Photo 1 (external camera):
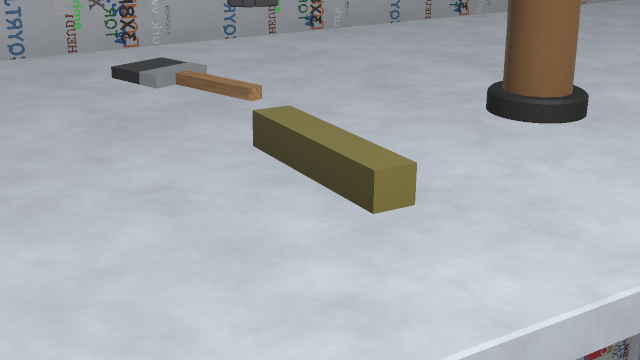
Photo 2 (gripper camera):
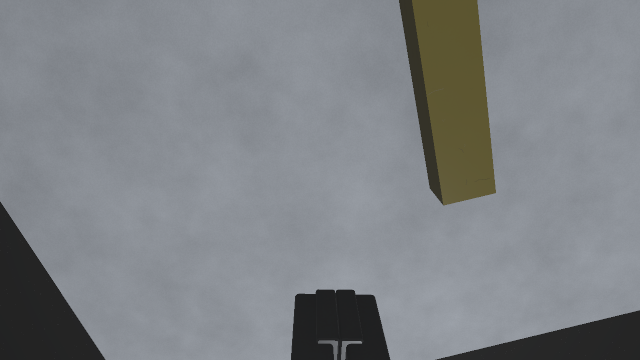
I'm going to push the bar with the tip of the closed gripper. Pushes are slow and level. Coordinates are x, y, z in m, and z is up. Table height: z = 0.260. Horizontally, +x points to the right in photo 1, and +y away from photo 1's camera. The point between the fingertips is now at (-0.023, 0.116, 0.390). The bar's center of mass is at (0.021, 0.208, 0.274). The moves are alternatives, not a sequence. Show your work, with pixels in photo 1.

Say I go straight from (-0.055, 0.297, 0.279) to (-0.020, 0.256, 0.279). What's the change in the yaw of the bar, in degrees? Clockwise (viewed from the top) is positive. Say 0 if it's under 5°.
Center of mass: (326, 153)
Path: (231, 113) to (272, 128)
The line of the push goes through the center of mass.
That leaves almost no lever to turn it.
Answer: 0

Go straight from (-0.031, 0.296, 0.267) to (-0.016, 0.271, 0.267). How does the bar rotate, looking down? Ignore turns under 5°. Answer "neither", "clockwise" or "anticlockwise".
Center of mass: (326, 153)
Path: (260, 128) to (277, 137)
The line of the push goes through the center of mass.
That leaves almost no lever to turn it.
Answer: neither

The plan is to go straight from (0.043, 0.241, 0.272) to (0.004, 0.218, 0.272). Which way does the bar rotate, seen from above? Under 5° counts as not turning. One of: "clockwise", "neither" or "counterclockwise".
Center of mass: (326, 153)
Path: (355, 143) to (302, 152)
Looking along the push, its line passes 0.017 m right of the center of mass.
Pushing on the right turns it counterclockwise.
Answer: counterclockwise
